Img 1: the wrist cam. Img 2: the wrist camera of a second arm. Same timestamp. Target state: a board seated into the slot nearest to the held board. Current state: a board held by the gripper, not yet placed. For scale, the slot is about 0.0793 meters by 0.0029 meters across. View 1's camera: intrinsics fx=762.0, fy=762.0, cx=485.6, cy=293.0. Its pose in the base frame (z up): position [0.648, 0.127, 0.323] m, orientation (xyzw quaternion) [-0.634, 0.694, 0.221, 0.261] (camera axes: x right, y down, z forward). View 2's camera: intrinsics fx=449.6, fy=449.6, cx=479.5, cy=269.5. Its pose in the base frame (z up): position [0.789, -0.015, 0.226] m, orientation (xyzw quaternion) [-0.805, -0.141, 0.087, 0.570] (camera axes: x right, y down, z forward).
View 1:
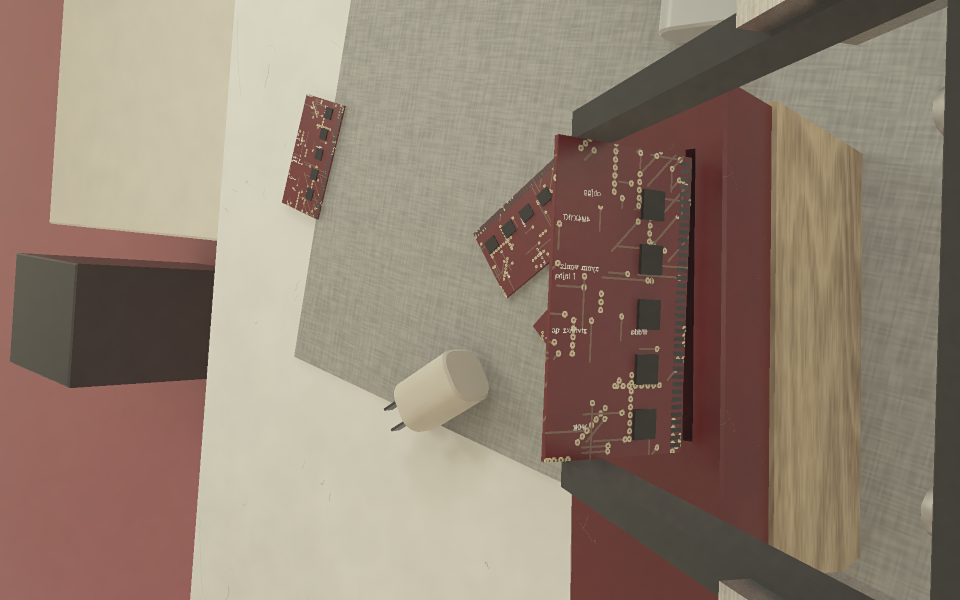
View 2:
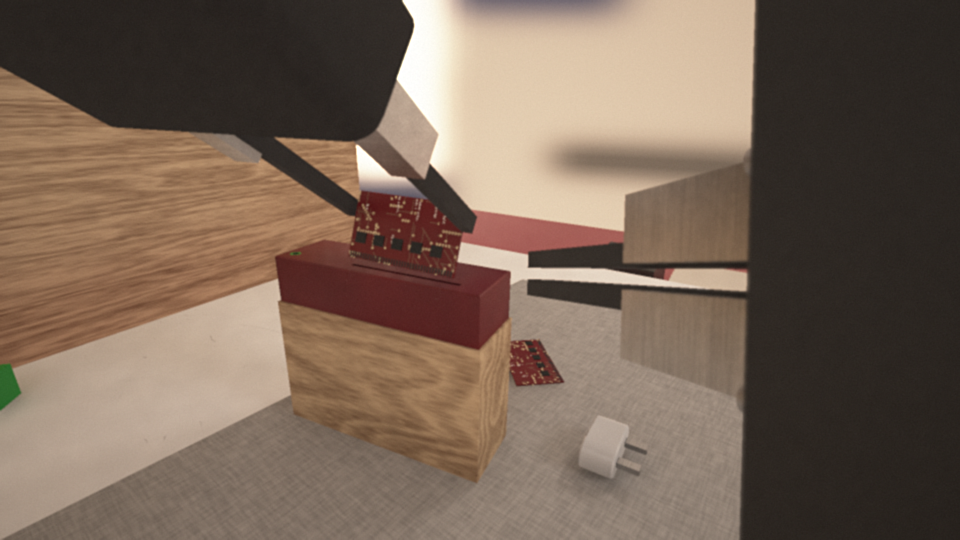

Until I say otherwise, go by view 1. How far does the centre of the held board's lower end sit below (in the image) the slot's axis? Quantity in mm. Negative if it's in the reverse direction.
2.8
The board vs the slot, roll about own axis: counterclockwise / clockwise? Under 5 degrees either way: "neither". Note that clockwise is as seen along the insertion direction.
neither
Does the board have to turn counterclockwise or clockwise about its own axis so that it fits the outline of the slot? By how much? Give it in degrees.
1.2 degrees counterclockwise
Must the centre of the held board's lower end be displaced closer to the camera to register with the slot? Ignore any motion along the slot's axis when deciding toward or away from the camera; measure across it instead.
no
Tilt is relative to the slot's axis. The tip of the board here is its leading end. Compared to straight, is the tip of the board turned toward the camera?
Yes
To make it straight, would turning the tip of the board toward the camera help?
No
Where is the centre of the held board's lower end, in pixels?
(684, 304)
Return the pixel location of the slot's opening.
(689, 294)
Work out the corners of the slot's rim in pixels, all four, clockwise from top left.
(685, 151), (695, 150), (692, 439), (682, 438)
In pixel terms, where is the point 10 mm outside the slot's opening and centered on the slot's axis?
(672, 293)
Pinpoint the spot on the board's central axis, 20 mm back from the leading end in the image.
(626, 301)
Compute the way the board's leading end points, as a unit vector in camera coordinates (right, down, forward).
[0.87, 0.04, 0.49]
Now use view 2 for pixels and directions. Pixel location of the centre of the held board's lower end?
(398, 266)
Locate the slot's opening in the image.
(403, 274)
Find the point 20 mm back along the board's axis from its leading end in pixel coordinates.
(404, 234)
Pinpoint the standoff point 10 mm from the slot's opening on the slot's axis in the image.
(402, 258)
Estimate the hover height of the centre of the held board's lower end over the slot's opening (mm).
4.7
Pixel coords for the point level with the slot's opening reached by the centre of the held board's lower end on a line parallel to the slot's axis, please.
(398, 273)
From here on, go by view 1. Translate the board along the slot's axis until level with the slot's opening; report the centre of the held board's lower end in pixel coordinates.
(692, 304)
